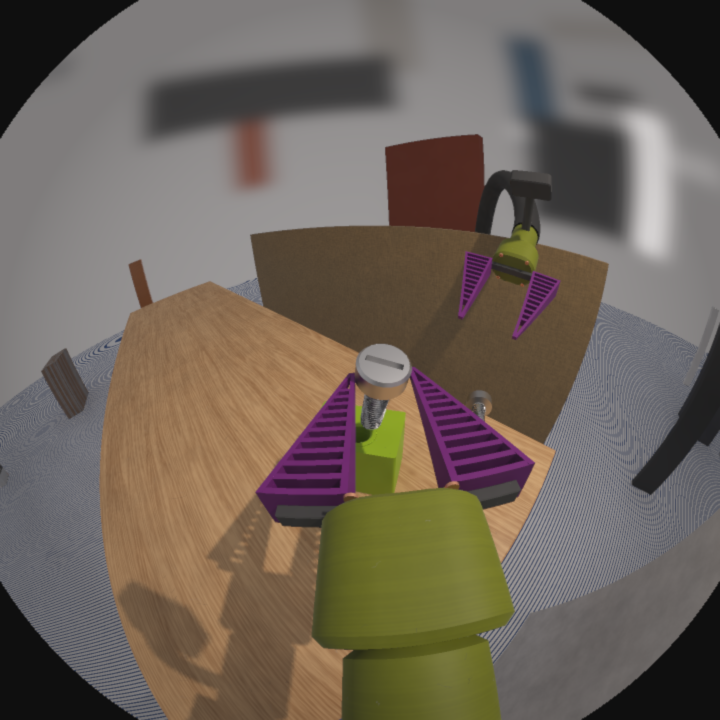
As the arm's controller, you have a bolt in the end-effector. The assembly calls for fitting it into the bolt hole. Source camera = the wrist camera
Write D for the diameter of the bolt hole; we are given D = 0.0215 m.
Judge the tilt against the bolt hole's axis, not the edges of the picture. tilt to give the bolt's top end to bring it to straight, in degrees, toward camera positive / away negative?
-17.3°

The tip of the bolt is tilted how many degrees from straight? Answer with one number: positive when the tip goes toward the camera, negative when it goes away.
-17.3°

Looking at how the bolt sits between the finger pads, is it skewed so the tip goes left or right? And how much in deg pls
10.1° left

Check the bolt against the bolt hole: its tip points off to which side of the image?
Left

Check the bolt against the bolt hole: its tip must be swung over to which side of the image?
Right

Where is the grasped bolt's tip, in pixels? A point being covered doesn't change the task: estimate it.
[370, 420]

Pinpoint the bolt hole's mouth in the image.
[359, 432]

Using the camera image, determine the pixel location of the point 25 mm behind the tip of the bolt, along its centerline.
[374, 406]

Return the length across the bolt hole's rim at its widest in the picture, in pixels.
23

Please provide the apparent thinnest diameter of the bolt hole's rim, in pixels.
17

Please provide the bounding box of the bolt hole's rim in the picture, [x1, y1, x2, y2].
[348, 424, 370, 441]

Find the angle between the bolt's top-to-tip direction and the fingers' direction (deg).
67.7

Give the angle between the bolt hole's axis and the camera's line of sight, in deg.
42.3

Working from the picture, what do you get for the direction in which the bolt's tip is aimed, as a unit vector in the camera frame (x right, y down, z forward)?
[-0.08, 0.66, 0.75]

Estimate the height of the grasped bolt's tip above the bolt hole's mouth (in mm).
14.7

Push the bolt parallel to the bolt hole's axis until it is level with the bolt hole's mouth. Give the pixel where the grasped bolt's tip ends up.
[371, 431]

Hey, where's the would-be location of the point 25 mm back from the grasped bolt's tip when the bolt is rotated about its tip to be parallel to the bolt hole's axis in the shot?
[369, 400]
